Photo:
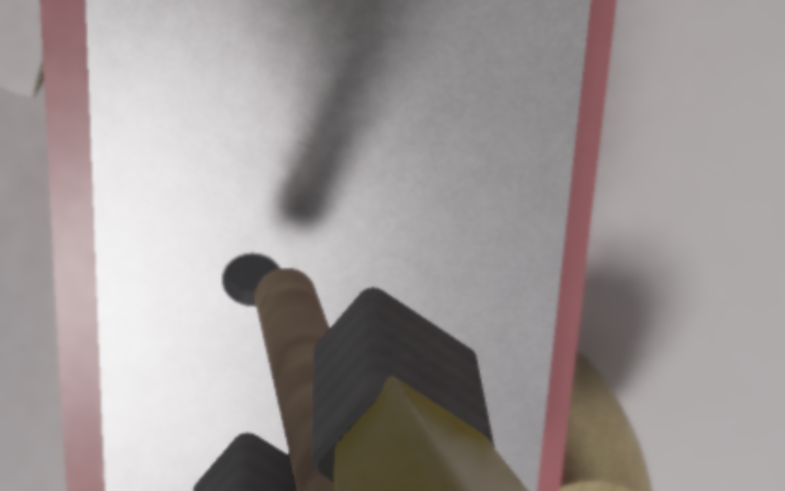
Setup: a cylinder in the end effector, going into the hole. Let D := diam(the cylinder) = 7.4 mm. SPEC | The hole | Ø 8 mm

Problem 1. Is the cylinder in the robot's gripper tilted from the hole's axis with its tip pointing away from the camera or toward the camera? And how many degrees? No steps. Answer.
Away, 10 degrees
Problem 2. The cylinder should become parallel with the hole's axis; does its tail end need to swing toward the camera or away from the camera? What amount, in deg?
Away, 10 degrees
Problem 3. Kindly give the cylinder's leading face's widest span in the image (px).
54 px
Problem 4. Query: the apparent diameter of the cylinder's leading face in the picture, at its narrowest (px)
50 px
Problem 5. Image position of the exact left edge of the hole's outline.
[220, 279]
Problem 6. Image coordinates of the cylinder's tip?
[285, 295]
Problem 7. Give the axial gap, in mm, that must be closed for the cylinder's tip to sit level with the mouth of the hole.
8.7 mm
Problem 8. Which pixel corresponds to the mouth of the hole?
[252, 279]
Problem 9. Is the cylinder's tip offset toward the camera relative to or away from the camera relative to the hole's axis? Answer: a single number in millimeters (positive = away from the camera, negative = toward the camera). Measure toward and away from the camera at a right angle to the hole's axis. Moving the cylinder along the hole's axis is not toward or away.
-3.4
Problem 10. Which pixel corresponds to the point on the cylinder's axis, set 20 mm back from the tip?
[308, 374]
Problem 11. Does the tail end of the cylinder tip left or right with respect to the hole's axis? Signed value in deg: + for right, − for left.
+7
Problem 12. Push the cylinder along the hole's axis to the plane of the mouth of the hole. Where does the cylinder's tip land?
[285, 256]
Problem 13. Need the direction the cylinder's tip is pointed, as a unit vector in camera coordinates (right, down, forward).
[-0.15, -0.17, 0.97]
